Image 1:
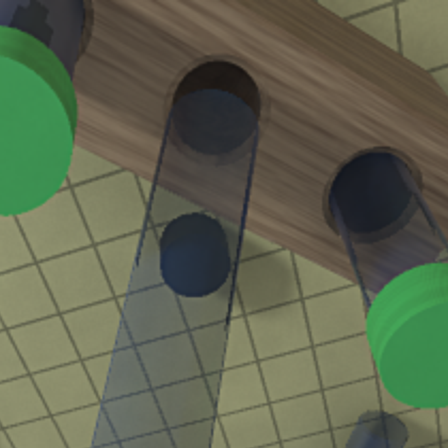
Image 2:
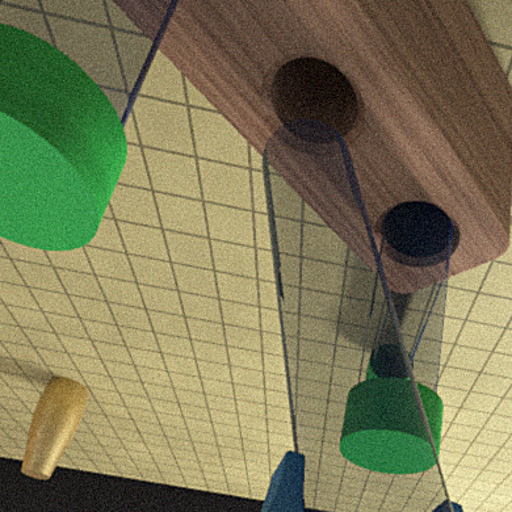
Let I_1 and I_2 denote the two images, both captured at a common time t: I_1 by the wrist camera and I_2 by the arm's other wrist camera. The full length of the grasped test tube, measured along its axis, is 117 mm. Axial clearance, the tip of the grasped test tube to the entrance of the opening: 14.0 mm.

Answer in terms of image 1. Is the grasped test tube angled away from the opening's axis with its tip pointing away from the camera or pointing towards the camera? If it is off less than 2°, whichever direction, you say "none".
towards
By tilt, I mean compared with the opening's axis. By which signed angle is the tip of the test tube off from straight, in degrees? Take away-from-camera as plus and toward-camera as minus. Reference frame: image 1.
-16°
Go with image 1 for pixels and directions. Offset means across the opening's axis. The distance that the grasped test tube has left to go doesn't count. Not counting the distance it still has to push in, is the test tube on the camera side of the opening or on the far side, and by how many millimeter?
On the camera side, 2.1 mm.
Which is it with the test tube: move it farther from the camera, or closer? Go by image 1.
Move it farther from the camera, 2.1 mm.
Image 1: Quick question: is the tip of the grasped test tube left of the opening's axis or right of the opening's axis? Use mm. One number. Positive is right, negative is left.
-1.3
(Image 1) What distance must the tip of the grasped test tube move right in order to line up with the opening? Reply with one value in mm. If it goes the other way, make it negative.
+1.3
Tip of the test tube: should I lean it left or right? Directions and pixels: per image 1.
Left.
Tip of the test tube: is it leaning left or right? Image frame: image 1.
Right.
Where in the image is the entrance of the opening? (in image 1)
(216, 112)
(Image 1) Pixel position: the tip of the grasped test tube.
(213, 128)
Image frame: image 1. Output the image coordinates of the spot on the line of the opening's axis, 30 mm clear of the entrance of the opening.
(226, 169)
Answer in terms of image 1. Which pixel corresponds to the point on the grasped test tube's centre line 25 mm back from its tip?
(195, 217)
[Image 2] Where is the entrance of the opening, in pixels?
(312, 109)
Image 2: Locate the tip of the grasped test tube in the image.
(306, 163)
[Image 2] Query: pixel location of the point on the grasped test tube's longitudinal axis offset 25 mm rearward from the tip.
(319, 230)
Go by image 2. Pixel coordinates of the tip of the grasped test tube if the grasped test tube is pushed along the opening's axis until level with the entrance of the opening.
(317, 119)
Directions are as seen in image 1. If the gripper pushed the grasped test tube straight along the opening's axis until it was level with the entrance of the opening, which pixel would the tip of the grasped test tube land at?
(209, 103)
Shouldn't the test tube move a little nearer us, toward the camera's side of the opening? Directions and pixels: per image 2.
Yes
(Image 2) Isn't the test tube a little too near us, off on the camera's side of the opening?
No
